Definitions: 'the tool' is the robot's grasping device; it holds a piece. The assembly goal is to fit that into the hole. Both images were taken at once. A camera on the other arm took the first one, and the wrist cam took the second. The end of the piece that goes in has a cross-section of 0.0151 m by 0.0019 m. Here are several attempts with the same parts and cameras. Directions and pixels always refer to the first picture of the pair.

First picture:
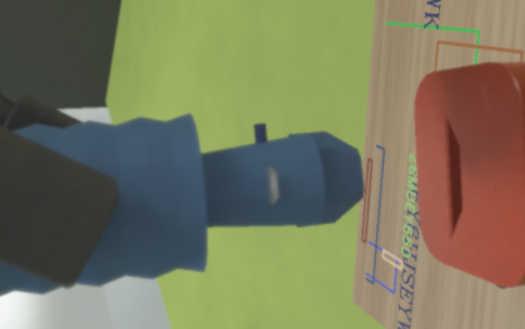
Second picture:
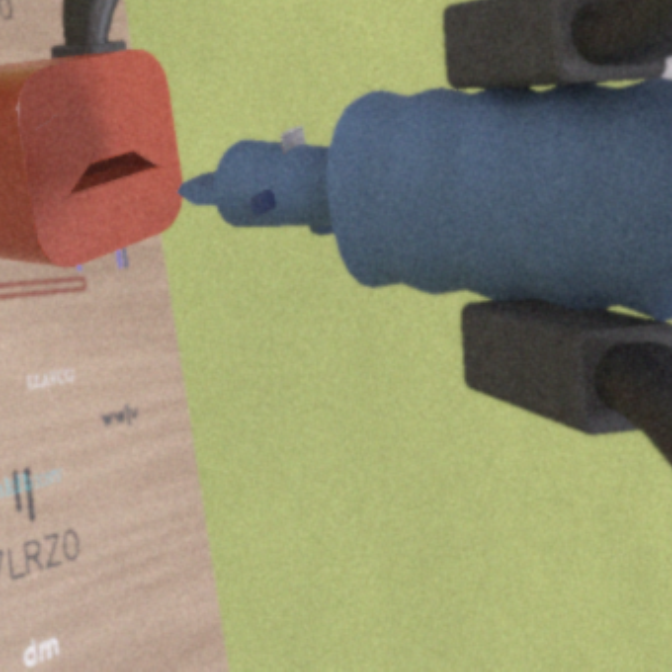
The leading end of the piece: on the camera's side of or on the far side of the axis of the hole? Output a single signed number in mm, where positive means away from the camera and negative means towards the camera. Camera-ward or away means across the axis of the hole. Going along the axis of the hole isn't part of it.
1.3
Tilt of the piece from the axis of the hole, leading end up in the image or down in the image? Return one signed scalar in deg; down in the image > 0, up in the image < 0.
-2
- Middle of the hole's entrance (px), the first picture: (454, 176)
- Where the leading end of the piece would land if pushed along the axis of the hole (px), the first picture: (448, 168)
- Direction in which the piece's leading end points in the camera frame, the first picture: [0.97, -0.06, 0.25]
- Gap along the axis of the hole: 16.3 mm

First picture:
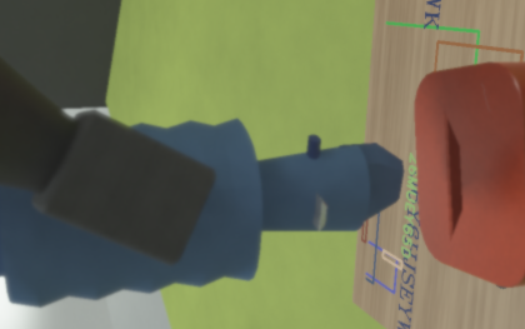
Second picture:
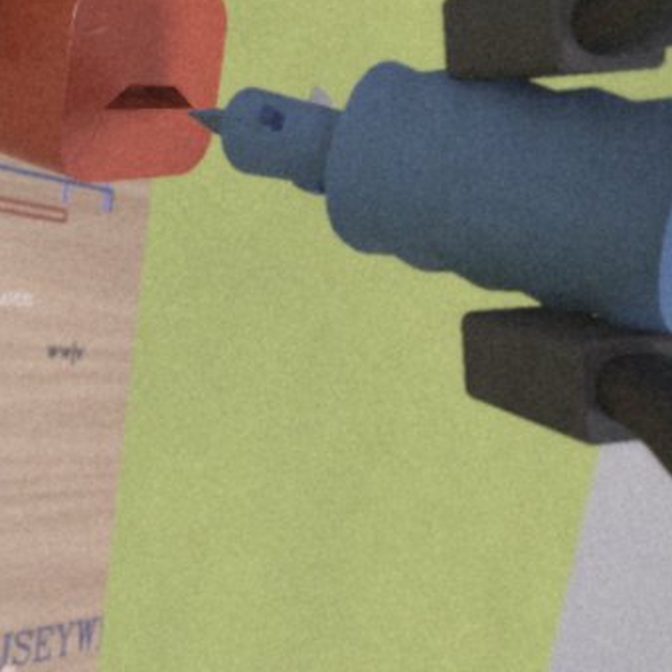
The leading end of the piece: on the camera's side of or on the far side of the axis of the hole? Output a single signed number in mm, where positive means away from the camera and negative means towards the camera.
1.8
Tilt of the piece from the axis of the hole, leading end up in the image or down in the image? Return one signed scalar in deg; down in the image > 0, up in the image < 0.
-1
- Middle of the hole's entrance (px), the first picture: (454, 176)
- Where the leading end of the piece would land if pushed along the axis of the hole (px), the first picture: (448, 180)
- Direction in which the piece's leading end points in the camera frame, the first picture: [0.96, -0.04, 0.29]
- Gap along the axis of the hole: 9.2 mm
